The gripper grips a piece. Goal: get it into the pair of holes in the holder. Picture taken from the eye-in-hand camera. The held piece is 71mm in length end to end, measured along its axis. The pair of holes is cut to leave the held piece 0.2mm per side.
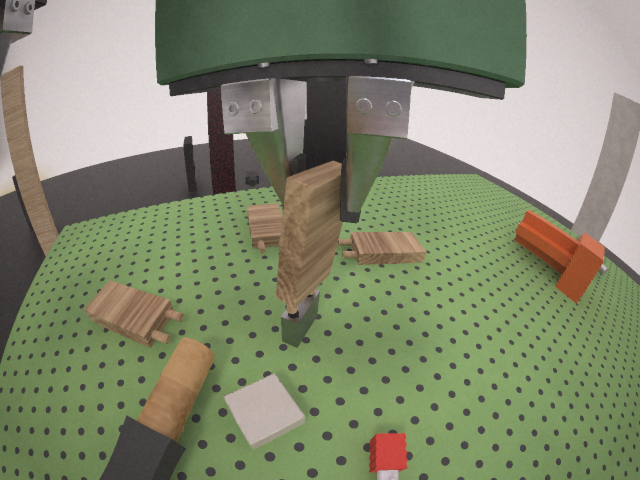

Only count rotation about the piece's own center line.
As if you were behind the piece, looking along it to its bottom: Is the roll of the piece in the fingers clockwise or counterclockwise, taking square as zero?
clockwise
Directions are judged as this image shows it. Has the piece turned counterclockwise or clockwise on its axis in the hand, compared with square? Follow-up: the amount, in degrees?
19° clockwise
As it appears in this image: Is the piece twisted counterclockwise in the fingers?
no
